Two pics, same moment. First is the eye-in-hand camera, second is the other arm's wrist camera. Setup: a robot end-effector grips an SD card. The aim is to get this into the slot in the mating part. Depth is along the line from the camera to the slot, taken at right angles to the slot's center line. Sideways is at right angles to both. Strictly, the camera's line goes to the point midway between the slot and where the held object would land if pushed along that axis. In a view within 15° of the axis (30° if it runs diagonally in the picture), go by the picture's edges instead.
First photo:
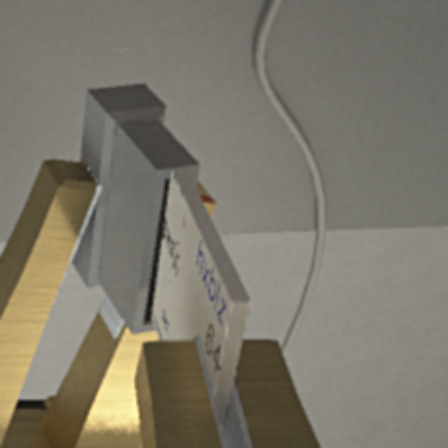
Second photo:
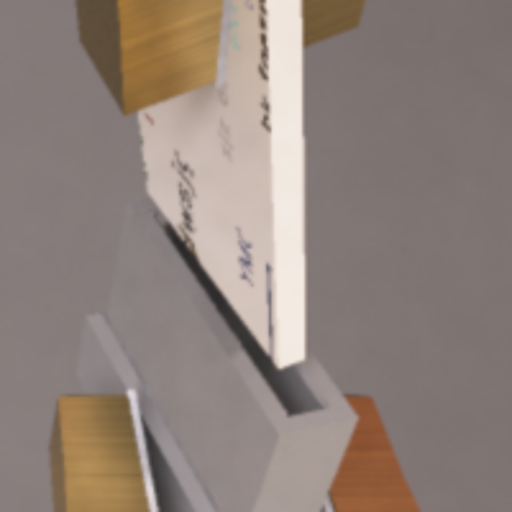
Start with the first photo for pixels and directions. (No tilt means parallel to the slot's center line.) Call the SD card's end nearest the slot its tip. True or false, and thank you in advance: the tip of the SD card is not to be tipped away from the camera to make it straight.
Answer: True
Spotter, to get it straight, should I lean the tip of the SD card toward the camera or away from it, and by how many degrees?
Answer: Toward the camera, 11°
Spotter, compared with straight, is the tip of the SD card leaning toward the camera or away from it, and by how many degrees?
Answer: Away from the camera, 11°
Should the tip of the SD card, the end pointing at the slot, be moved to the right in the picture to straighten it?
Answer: No
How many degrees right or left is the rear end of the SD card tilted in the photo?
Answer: 9° left.
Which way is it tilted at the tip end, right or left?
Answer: right
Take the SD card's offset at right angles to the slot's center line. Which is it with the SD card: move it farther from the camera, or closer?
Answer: Move it farther from the camera, 2.0 mm.
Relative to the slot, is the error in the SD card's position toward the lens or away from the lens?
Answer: Toward the lens
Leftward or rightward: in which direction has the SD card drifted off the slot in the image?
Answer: Rightward
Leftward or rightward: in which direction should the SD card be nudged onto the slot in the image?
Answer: Leftward
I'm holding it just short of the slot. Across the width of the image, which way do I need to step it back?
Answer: To the left.
